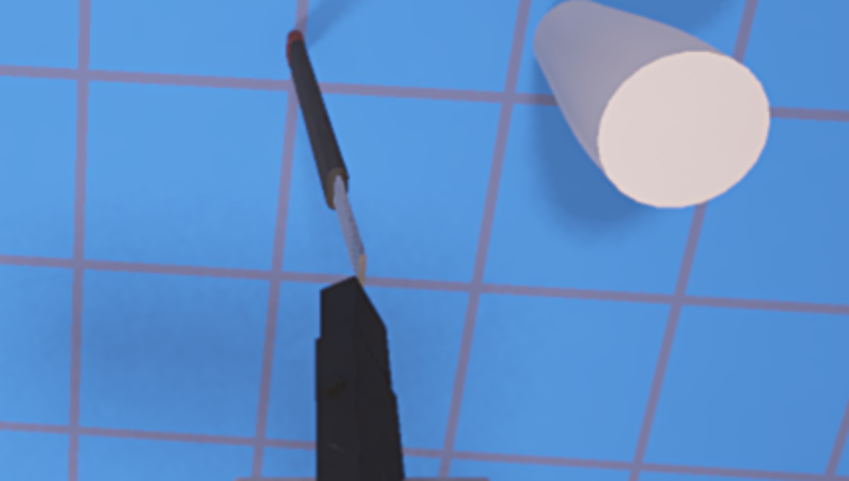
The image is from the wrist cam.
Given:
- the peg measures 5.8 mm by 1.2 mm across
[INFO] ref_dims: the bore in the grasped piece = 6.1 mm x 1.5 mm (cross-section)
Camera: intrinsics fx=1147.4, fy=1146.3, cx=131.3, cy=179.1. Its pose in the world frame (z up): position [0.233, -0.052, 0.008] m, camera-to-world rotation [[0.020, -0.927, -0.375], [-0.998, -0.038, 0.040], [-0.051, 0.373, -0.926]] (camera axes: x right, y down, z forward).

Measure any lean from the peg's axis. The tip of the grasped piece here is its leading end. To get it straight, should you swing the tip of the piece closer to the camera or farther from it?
farther
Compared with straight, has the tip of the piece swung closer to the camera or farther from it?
closer
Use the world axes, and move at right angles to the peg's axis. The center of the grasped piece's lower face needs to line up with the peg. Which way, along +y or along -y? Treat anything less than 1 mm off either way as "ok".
-y
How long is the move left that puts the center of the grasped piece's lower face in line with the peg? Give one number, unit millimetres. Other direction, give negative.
-2.9
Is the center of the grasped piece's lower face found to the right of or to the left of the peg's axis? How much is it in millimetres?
left, 2.9 mm
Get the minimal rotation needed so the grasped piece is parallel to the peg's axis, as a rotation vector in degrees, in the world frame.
[5, 7, 0]
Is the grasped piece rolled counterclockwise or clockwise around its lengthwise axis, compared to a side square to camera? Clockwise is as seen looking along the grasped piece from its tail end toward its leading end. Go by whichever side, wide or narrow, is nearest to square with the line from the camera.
counterclockwise
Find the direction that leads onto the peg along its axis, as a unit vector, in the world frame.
[0.00, 0.00, -1.00]
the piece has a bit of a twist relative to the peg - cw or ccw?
ccw
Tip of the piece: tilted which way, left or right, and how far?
7° to the right
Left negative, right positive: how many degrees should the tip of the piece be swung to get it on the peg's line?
-7°
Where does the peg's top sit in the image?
[362, 271]
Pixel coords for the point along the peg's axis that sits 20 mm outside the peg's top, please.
[381, 334]
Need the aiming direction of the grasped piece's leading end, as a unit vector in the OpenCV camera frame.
[0.14, -0.47, 0.87]
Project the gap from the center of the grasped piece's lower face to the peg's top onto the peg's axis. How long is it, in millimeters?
10.5 mm
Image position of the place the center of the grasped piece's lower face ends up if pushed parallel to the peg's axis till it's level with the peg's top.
[344, 276]
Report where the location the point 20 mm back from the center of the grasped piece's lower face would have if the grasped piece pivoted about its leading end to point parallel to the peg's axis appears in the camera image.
[372, 379]
